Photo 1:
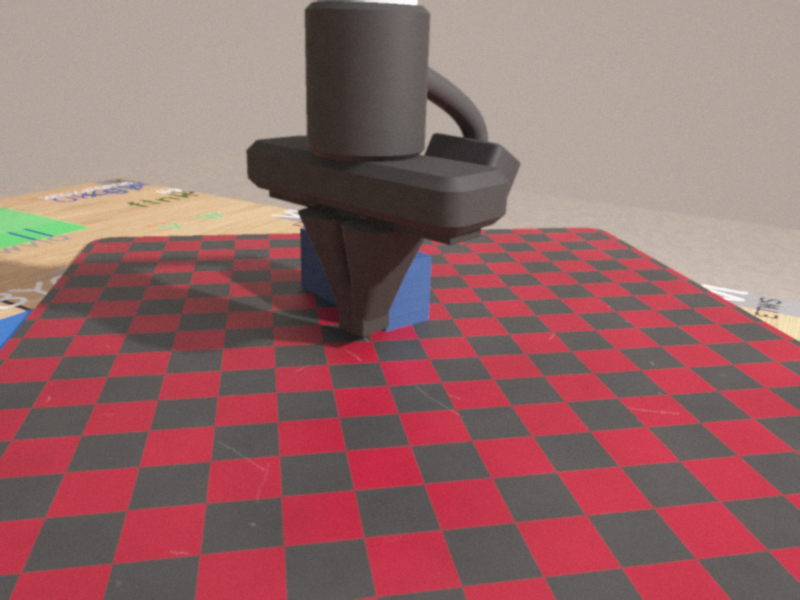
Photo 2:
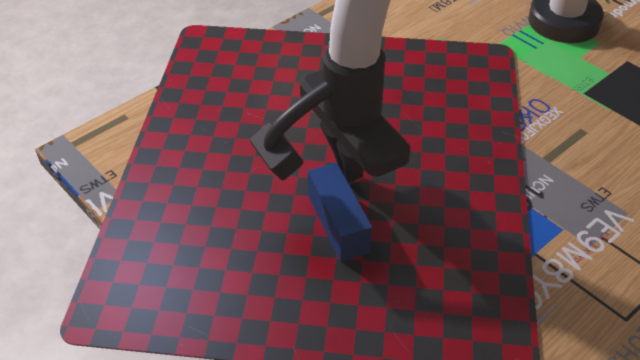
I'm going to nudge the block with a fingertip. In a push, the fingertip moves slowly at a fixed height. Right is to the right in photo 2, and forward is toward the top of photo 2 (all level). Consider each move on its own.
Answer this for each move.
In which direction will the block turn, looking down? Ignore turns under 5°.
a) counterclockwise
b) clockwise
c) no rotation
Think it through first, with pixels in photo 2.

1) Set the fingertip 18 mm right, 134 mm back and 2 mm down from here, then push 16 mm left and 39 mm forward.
Center of mass: (338, 210)
Path: (374, 283) to (355, 249)
The line of the push goes through the center of mass.
That leaves almost no lever to turn it.
Answer: c

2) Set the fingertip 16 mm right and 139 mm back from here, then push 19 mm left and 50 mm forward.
Center of mass: (338, 210)
Path: (373, 286) to (351, 243)
The line of the push goes through the center of mass.
That leaves almost no lever to turn it.
Answer: c
